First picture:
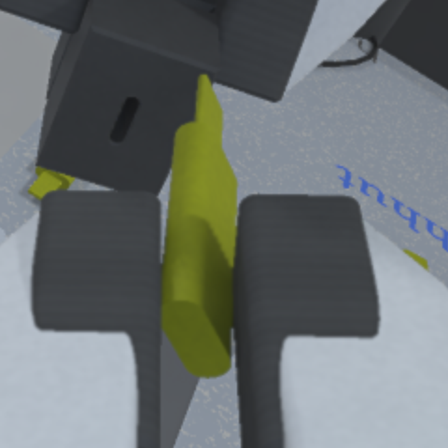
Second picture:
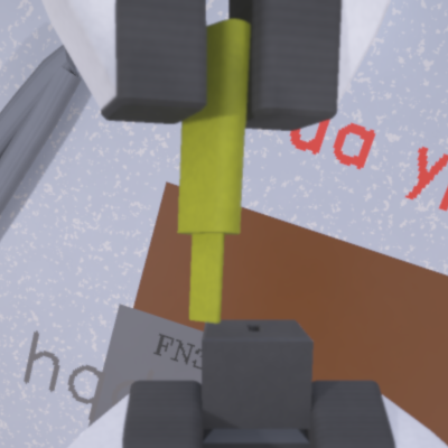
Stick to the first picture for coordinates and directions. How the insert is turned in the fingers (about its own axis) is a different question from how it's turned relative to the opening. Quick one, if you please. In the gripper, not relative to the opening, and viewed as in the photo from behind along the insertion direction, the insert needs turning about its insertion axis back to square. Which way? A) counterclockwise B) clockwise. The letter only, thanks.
B
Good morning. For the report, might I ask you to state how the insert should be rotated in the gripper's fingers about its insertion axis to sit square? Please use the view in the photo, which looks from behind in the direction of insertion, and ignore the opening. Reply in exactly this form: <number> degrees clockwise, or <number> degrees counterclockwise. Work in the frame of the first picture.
24 degrees clockwise
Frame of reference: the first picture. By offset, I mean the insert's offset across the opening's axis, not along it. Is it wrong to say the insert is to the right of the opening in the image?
No
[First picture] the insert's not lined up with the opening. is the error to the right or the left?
to the right
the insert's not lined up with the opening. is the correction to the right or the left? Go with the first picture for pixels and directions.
to the left
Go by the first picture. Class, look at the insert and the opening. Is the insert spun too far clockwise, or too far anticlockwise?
anticlockwise
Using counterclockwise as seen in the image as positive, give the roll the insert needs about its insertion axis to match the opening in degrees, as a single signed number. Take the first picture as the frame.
-44
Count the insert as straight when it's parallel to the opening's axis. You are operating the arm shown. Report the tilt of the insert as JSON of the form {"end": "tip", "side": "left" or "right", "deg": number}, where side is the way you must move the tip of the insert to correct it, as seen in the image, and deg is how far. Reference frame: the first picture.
{"end": "tip", "side": "left", "deg": 4}
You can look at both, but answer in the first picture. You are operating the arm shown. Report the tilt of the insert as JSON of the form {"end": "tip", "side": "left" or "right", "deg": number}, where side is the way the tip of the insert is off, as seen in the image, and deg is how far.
{"end": "tip", "side": "right", "deg": 4}
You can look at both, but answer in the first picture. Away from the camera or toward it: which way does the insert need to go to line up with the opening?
away
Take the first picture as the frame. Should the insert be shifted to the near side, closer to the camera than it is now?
No
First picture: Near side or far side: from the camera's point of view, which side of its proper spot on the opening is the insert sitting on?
Near side
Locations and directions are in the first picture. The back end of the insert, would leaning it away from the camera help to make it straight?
No
